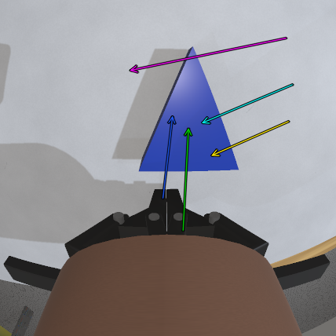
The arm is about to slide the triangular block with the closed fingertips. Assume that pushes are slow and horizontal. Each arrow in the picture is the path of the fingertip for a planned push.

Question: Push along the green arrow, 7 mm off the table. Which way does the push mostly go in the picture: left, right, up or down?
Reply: up

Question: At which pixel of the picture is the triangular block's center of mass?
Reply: (189, 128)

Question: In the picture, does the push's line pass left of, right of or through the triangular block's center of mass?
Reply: Through it

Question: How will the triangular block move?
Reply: It slides along with almost no turn.
